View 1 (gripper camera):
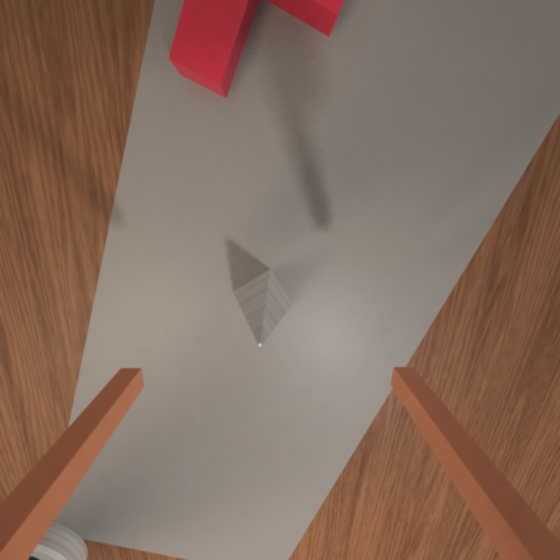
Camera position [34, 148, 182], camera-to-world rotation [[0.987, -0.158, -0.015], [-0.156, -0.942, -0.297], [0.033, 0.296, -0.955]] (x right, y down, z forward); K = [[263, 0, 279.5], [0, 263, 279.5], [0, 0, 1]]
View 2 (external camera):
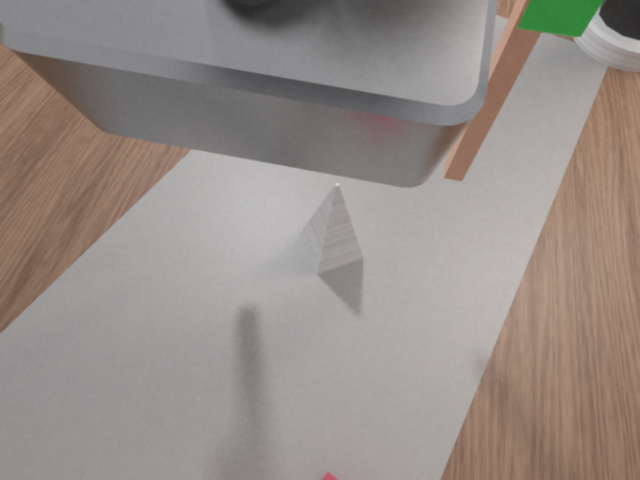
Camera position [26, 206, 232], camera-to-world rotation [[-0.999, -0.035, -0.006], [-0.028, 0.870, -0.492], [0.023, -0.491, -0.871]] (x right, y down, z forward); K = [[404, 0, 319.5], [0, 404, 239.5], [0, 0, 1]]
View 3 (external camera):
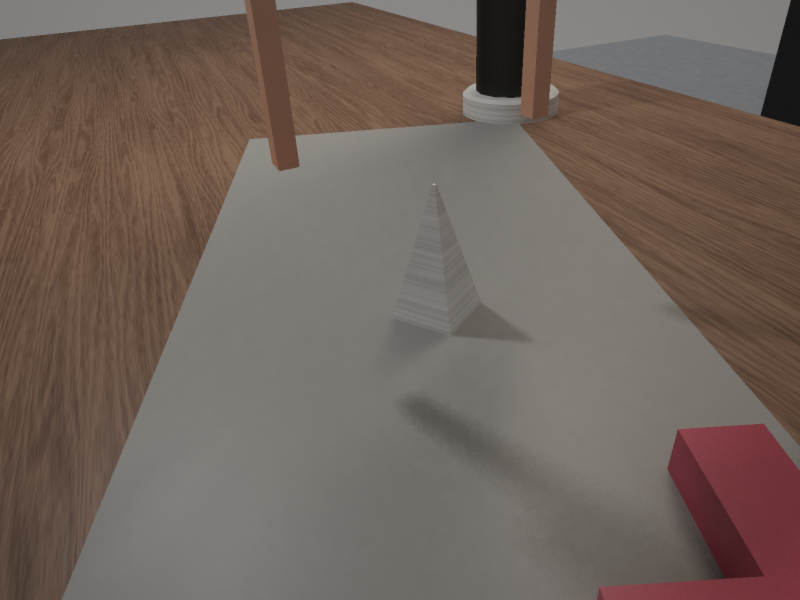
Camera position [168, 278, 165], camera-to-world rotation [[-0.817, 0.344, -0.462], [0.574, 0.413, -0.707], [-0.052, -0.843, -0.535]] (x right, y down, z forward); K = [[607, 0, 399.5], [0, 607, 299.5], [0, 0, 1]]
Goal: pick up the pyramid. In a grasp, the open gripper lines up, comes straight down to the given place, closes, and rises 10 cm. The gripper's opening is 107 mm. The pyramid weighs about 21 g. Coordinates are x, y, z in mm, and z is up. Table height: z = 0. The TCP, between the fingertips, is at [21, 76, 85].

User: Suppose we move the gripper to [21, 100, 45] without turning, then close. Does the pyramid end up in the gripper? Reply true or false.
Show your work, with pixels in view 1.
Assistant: Open fingertips: [163, 291] and [358, 292]
Their height above the table: 45 mm
Way in: clear.
Between the pads: nothing. They close 9 mm to the side of it.
Answer: false
